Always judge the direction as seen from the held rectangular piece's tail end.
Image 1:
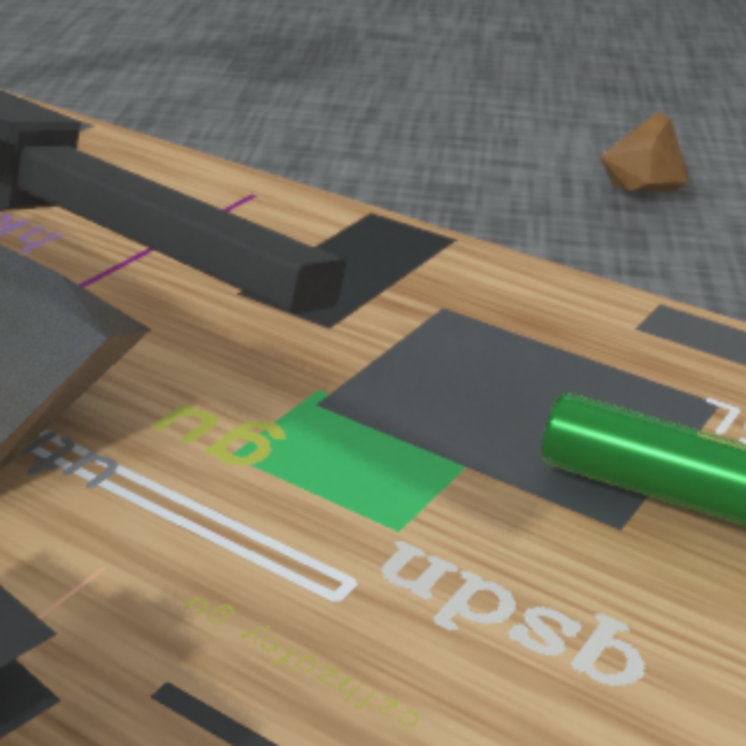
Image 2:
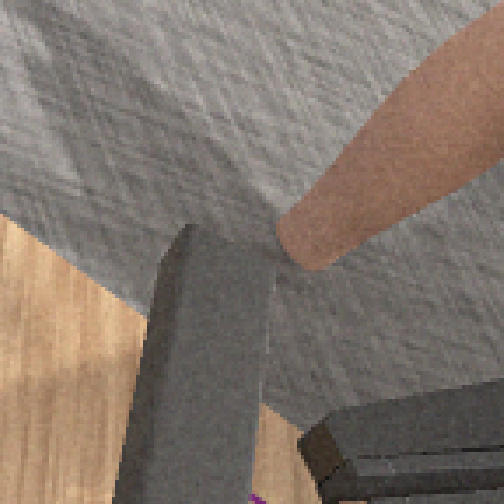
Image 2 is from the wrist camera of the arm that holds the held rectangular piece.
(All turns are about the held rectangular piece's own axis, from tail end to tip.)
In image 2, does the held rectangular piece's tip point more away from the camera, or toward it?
away

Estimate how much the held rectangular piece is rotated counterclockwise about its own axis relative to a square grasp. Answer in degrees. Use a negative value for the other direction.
-20
